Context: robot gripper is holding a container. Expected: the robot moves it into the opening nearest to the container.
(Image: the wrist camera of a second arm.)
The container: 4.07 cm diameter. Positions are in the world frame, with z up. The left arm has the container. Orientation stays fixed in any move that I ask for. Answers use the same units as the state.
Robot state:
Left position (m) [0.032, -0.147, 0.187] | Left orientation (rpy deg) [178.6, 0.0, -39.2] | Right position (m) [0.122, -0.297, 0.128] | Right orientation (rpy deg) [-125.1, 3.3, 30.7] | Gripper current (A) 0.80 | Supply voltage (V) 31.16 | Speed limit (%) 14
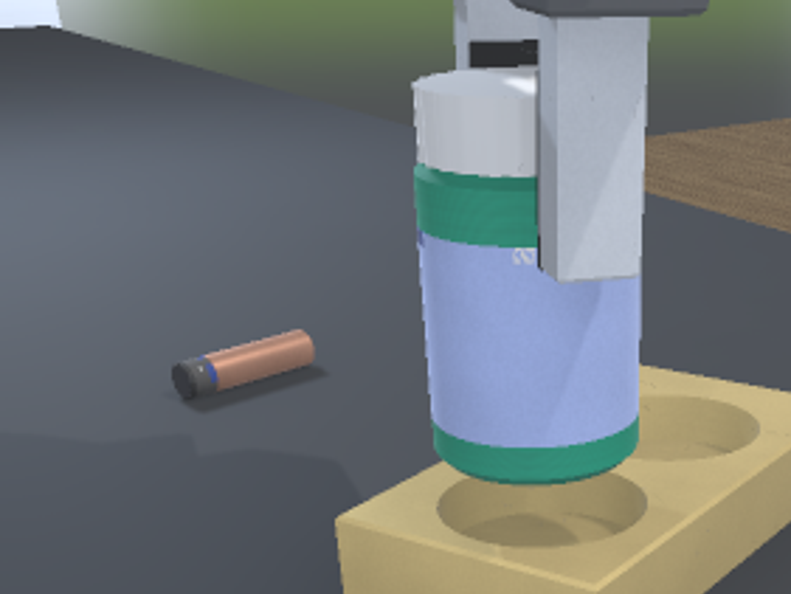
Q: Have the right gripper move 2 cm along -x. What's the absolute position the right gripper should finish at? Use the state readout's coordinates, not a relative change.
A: [0.102, -0.297, 0.128]
